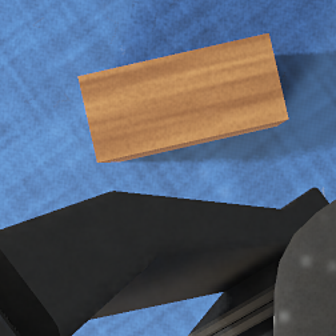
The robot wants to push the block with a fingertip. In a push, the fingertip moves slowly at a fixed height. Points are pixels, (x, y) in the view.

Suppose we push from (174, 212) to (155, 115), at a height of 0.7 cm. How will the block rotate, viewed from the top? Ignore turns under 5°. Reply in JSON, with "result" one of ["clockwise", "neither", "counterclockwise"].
{"result": "clockwise"}
